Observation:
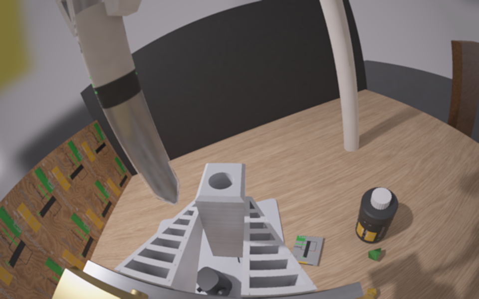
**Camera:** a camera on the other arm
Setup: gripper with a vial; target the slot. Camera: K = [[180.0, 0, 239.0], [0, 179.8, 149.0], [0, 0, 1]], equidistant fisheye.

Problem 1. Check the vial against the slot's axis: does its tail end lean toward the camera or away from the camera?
Toward

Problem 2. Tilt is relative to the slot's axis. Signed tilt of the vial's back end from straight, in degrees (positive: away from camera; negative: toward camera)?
-8°

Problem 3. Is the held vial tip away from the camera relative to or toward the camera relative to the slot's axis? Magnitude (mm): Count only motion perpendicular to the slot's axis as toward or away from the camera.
Toward, 8.4 mm

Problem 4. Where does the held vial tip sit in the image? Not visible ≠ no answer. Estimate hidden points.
x=175, y=202

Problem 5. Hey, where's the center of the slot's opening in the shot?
x=221, y=180

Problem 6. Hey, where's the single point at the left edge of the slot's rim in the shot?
x=208, y=183

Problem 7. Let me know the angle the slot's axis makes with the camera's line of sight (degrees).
48 degrees

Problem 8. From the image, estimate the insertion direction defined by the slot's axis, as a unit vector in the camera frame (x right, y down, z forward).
[0.03, 0.85, 0.53]

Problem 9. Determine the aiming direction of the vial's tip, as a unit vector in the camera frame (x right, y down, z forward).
[0.08, 0.75, 0.66]

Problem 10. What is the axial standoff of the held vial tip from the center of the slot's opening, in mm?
2.1 mm

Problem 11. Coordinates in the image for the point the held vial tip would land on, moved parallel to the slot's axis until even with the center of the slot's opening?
x=176, y=205

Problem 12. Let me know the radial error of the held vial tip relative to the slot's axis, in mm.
21.1 mm
